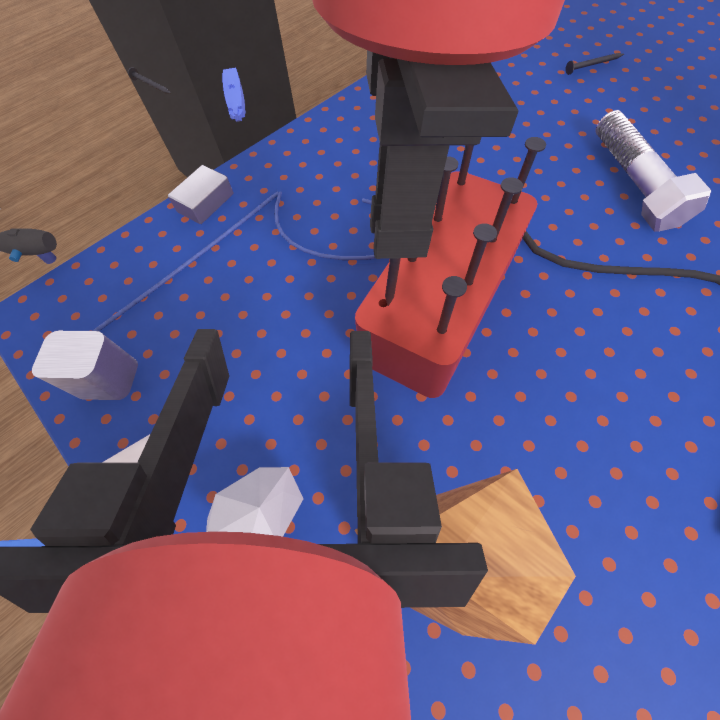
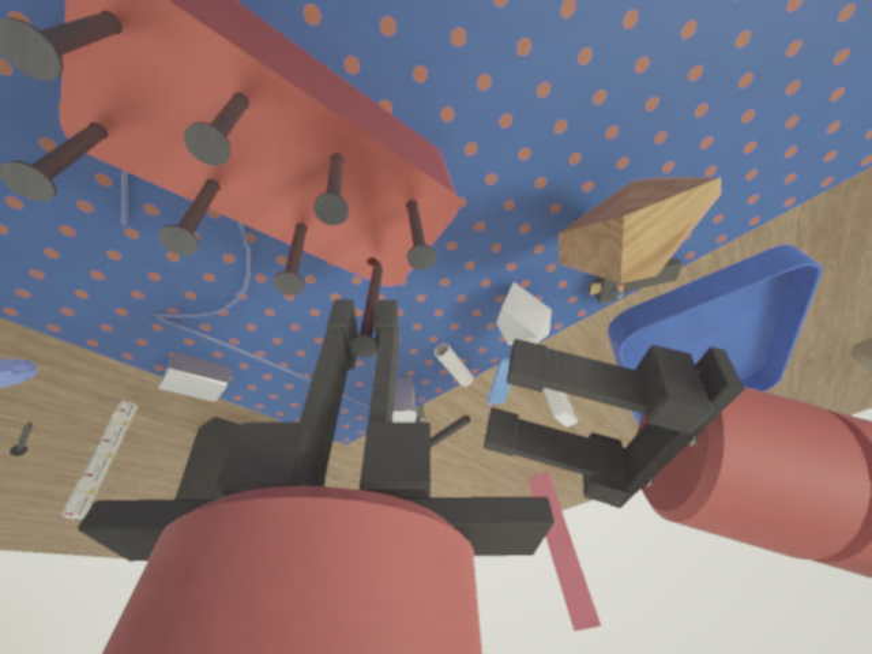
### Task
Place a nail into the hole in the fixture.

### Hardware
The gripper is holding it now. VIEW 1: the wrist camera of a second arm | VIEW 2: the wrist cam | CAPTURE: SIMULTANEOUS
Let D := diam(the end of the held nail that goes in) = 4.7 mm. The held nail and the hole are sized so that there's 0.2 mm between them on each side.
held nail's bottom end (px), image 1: [388, 305]
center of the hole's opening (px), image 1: [383, 303]
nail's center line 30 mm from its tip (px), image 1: [394, 261]
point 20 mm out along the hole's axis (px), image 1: [383, 279]
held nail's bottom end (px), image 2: [379, 261]
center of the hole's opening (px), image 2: [372, 261]
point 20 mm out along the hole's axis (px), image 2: [372, 290]
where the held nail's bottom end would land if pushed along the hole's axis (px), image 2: [379, 257]
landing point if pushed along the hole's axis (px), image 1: [388, 308]
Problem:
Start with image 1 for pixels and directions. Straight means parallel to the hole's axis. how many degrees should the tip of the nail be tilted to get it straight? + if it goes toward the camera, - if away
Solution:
-7°
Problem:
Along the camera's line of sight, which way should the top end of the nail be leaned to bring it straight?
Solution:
Toward the camera
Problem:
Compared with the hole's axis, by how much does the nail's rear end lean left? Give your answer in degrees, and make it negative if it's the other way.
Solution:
-4
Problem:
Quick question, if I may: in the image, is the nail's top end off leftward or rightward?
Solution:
It is off 4° rightward.
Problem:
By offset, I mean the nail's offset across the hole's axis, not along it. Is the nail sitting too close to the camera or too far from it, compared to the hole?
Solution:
Too close
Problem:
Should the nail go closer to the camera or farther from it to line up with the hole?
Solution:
Farther
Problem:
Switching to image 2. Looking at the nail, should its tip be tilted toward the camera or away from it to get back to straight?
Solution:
toward
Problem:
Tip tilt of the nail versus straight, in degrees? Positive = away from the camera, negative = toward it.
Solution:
+5°
